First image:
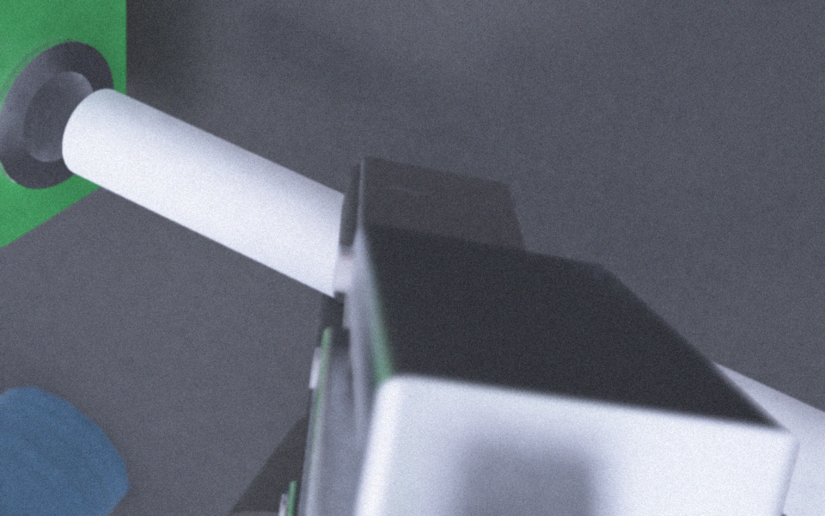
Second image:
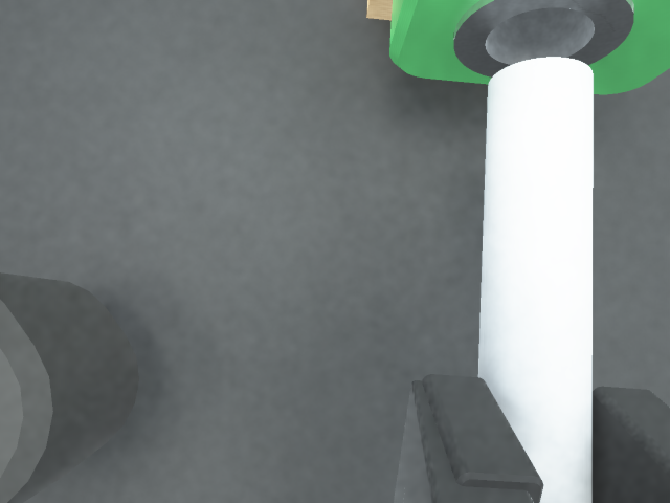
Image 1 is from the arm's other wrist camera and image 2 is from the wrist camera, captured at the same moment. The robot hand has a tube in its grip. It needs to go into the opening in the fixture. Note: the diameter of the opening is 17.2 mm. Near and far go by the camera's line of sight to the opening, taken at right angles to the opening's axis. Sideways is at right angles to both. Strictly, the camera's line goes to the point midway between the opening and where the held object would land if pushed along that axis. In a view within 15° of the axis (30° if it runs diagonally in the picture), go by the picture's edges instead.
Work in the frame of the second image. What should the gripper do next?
It's lined up and straight, so slide it straight in.
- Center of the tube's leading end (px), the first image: [96, 132]
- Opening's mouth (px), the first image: [60, 117]
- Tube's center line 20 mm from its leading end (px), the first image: [191, 176]
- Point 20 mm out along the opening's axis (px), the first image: [153, 160]
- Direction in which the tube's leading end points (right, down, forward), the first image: [-0.90, -0.41, 0.16]
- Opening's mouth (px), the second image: [537, 39]
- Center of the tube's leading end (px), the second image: [538, 83]
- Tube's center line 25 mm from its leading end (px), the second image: [535, 227]
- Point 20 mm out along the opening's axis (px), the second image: [535, 151]
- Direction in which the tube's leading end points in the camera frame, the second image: [0.07, -0.99, 0.13]
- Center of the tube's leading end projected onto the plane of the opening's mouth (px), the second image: [539, 40]
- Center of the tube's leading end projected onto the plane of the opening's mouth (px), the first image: [60, 115]
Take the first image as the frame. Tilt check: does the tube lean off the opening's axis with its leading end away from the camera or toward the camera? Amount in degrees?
0°
